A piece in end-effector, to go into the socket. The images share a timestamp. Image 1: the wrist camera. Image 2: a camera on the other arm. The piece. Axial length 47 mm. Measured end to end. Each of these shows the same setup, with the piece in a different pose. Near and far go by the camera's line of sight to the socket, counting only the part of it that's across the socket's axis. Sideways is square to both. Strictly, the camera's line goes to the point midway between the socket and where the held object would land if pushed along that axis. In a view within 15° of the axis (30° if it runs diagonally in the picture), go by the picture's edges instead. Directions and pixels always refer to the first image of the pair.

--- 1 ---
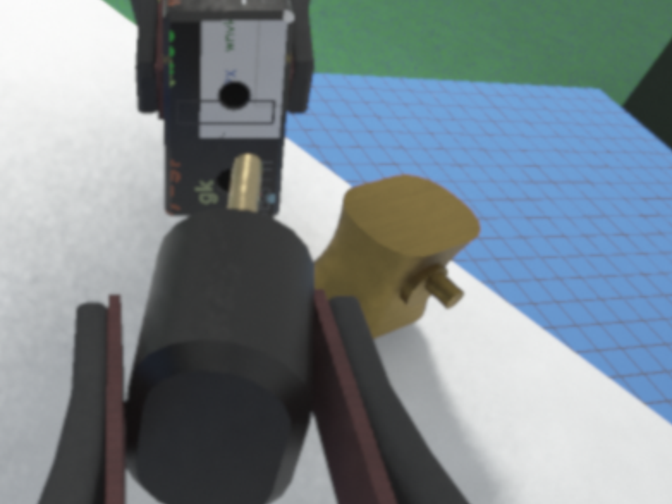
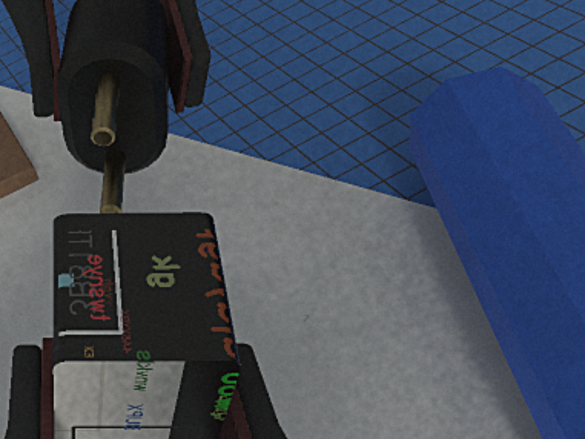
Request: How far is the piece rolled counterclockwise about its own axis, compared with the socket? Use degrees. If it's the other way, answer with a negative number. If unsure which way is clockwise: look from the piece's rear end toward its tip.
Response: -7
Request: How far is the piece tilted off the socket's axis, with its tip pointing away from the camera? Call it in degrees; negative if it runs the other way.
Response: -3
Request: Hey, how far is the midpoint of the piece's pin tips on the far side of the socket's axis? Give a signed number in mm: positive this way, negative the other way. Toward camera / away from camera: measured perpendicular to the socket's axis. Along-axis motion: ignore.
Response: -3.1
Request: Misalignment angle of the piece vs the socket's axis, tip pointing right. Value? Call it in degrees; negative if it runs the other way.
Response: 7
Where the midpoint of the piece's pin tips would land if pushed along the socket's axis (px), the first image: (233, 126)

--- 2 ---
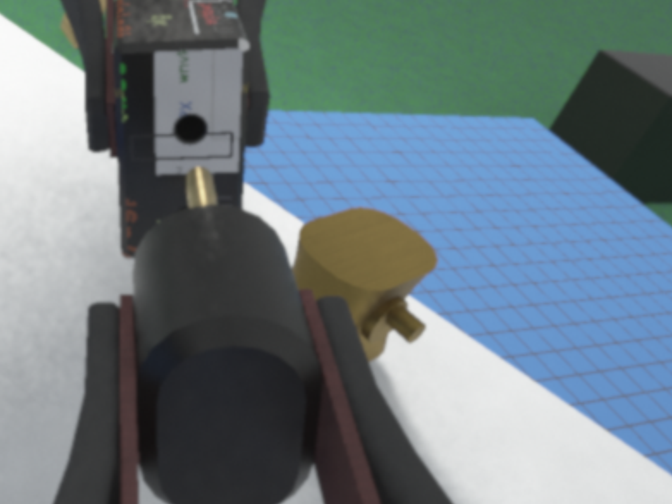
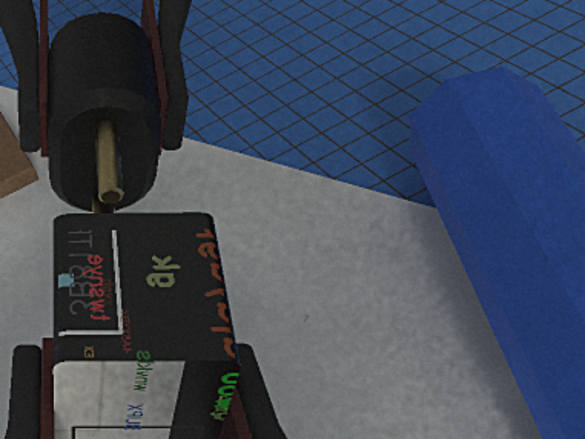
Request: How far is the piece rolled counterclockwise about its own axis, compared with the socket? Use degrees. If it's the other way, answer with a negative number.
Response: 0
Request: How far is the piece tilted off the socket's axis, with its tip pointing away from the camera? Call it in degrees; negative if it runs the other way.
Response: 0
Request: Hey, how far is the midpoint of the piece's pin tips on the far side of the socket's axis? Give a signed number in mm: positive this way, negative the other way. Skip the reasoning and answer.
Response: 0.0
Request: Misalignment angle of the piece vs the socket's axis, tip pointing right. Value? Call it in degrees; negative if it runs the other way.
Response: 0
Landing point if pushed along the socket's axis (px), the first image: (190, 175)

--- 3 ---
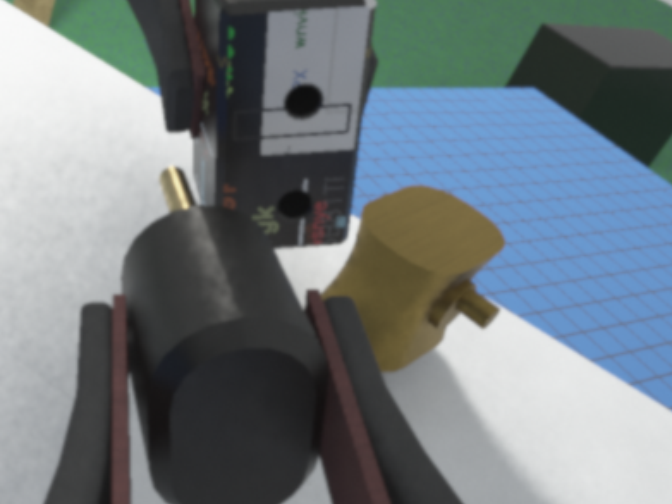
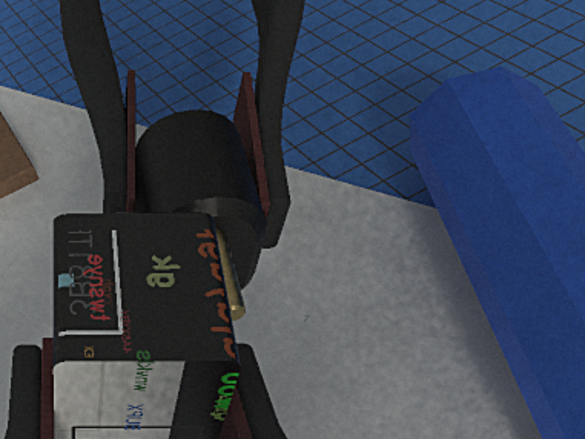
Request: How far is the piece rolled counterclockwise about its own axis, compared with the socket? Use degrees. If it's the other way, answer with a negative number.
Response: 0
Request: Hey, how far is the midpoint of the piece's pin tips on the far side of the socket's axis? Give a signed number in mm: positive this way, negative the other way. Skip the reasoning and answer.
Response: 4.7
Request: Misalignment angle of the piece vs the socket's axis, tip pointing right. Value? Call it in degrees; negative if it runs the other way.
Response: -3
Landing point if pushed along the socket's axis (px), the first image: (171, 225)

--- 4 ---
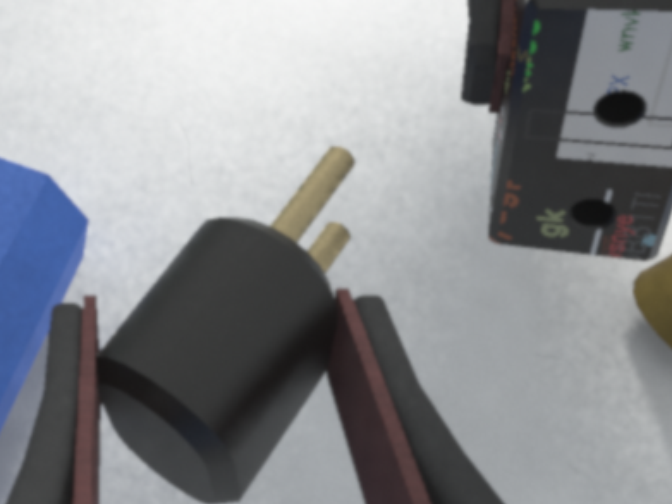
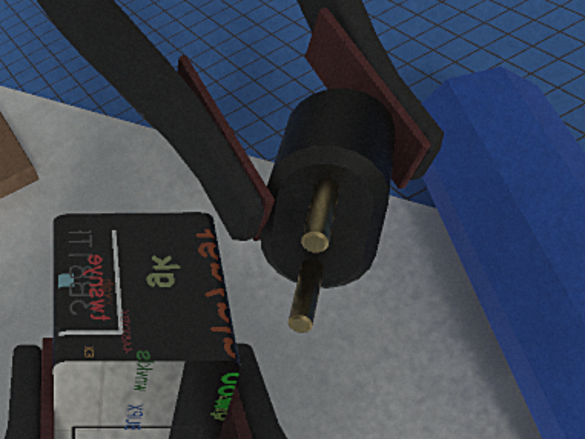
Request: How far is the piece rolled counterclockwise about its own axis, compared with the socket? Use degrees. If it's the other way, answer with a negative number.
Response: -5
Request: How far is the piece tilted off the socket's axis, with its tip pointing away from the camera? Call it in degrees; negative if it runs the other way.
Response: -11
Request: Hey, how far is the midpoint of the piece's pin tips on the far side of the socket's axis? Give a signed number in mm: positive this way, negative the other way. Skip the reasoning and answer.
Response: 2.3
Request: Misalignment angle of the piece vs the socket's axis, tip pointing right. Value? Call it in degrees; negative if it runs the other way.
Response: 22
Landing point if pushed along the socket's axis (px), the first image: (348, 162)

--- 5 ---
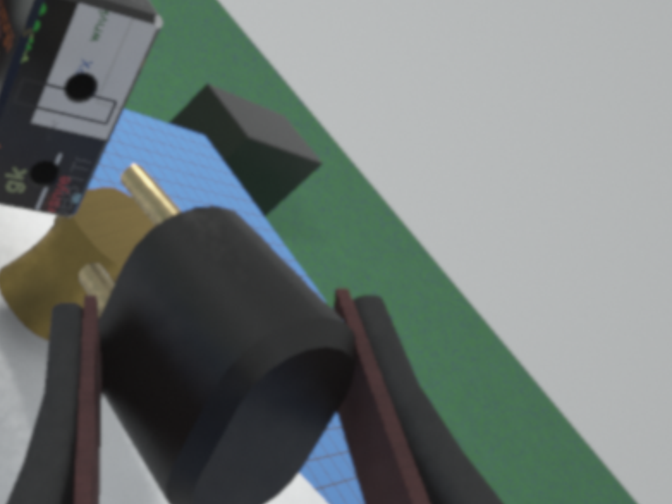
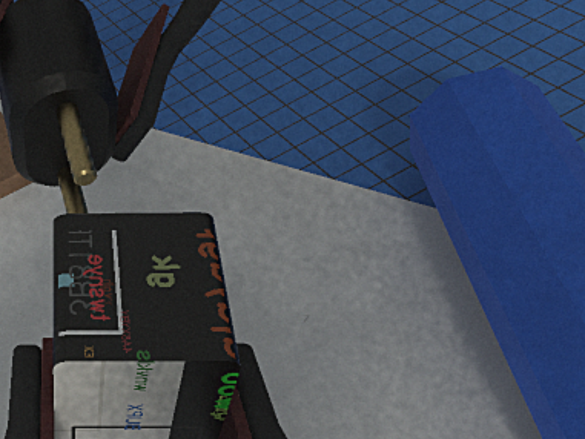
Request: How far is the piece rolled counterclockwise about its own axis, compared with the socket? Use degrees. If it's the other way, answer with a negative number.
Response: -1
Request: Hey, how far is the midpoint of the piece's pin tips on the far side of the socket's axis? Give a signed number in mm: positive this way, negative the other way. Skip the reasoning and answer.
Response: 3.9
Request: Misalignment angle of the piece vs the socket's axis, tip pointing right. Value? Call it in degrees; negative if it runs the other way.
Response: -11
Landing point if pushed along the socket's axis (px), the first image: (79, 144)
